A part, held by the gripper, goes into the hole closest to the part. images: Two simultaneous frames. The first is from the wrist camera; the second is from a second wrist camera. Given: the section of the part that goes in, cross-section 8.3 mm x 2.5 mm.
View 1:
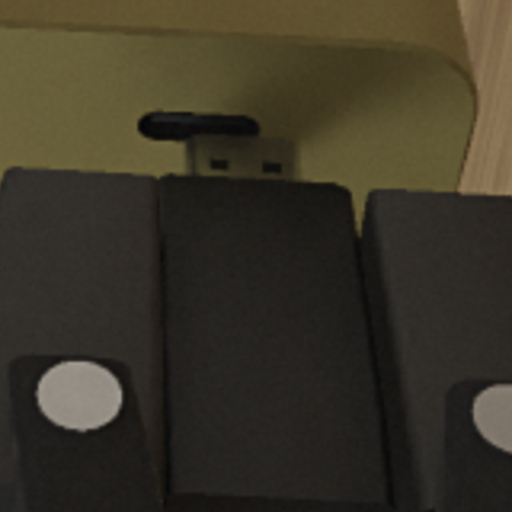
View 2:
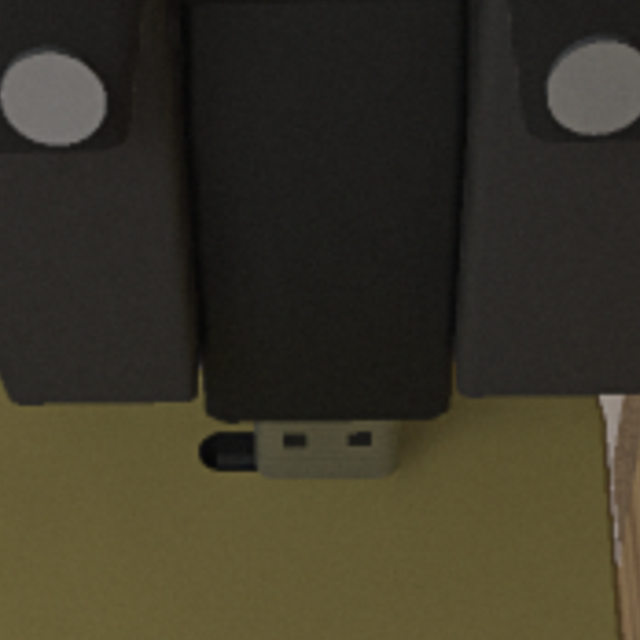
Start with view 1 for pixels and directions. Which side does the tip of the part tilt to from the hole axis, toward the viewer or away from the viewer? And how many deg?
Away, 5 degrees

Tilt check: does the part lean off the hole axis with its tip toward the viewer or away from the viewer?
Away

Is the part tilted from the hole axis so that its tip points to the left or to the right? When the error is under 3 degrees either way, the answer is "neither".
neither

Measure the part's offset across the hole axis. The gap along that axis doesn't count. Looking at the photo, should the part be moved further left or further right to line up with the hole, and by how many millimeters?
Further left, 2.9 mm

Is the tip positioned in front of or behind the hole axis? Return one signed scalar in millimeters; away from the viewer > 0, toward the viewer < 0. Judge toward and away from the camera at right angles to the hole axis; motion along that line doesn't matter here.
+1.8
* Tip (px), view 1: [241, 146]
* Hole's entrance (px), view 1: [198, 128]
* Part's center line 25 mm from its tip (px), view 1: [265, 437]
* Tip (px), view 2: [327, 466]
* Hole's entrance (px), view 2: [273, 450]
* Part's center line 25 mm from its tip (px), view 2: [325, 88]
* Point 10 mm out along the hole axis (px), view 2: [269, 328]
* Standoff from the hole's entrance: 0.3 mm
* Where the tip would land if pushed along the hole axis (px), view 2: [327, 469]
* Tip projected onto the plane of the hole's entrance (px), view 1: [240, 144]
